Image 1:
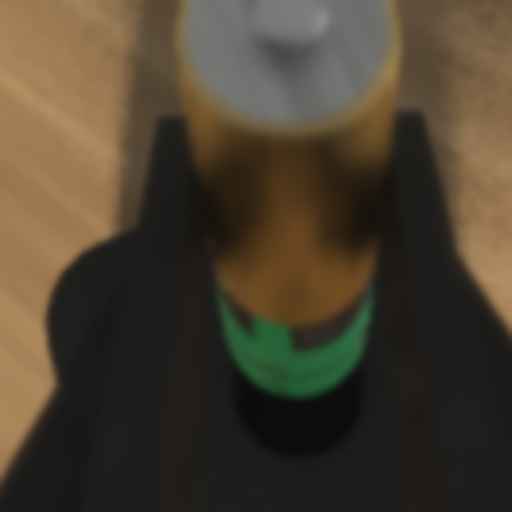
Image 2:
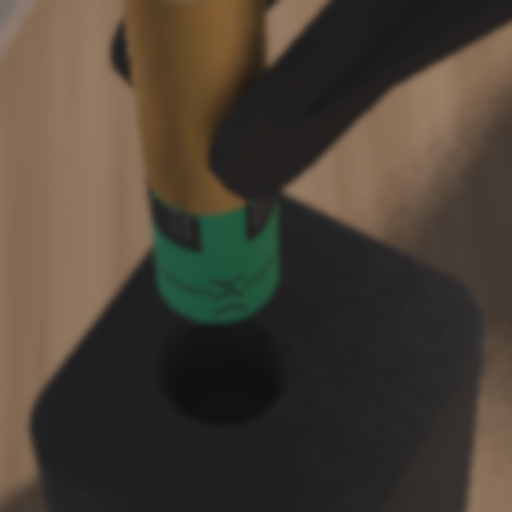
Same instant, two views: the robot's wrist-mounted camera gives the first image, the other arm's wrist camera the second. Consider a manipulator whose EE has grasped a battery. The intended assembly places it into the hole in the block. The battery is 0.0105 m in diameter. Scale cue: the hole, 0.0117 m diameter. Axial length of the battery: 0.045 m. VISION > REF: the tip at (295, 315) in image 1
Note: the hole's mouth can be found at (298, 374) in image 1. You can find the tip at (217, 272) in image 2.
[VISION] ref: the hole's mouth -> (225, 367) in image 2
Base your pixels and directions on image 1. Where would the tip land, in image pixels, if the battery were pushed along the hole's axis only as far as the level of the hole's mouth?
(297, 375)
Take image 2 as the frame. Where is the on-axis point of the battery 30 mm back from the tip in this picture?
(199, 61)
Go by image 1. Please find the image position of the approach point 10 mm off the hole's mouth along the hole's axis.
(297, 340)
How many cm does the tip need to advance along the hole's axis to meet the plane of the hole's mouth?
1.65 cm
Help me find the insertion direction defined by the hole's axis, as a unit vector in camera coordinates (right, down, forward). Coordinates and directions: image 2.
[0.01, 0.59, 0.80]
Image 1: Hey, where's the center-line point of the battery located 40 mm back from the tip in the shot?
(288, 63)
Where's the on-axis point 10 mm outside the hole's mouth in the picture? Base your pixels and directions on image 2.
(220, 311)
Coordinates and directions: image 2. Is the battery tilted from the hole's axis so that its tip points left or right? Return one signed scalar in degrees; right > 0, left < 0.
0
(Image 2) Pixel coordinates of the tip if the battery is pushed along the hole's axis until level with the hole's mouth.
(226, 367)
